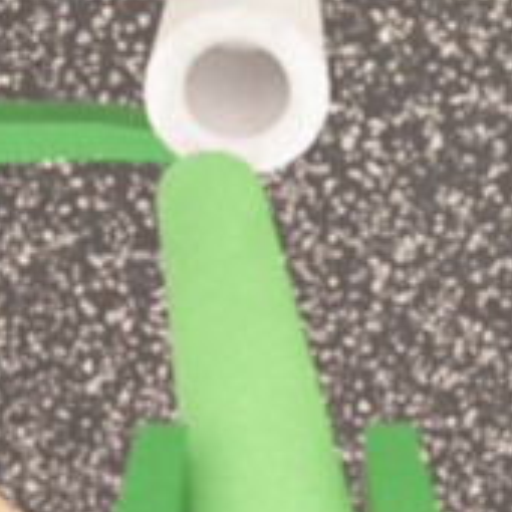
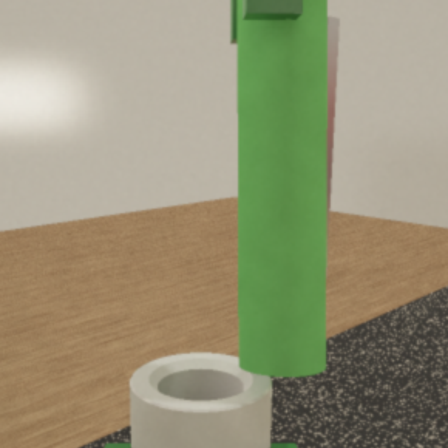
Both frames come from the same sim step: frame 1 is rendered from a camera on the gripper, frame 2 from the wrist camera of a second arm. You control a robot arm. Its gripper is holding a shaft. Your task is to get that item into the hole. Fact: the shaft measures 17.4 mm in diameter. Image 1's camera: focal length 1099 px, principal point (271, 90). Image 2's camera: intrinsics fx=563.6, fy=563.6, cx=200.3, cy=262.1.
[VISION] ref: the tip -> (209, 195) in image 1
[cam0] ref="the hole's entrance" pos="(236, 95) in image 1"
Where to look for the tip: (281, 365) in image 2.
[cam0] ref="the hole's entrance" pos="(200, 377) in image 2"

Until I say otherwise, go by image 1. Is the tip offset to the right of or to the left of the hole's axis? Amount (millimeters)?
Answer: left, 2.9 mm
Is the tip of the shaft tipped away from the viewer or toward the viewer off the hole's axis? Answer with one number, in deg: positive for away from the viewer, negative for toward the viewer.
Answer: 1
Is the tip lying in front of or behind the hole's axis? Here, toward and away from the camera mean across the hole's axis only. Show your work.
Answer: Image 1: tip at (209, 195), hole at (236, 95)
Image 2: tip at (281, 365), hole at (200, 377)
Let g be the gap along the axis, d the offset away from image 1's camera, and s the offset to the right in image 1
s ≈ -2.9 mm
In image 1 it looks 16.7 mm out along the axis: 0.41 g + 0.91 d + 0.02 s = 16.7
In image 2 it looks 2.4 mm out along the axis: 0.92 g - 0.03 d + 0.4 s = 2.4
Solving: g = 4.4 mm, d = 16.4 mm
So: behind
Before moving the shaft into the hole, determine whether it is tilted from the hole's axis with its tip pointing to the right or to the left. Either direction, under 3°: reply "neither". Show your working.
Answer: Tip at (209, 195)
50 mm back along its center line: (246, 391)
If it were straight, that would be at (187, 394)
The difference has a component of 58.5 px to the right
At about 8.09 px/mm, that's 58.5 / 8.09 = 7.2 mm
Its tail end leans asin(7.2 / 50) = 8° that way, so its tip points to the left
So: left
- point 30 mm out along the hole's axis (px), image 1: (229, 185)
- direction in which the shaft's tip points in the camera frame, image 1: [-0.14, -0.40, 0.91]
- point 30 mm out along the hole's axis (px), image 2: (200, 236)
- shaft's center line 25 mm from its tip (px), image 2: (281, 241)
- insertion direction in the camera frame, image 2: [0.00, 0.98, 0.20]
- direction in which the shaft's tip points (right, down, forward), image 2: [0.01, 1.00, 0.06]
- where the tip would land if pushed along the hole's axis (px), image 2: (281, 385)
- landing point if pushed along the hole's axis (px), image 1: (211, 183)
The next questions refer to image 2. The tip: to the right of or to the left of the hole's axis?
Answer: right
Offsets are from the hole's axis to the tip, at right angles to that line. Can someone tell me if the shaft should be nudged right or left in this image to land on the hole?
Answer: It should be nudged left.
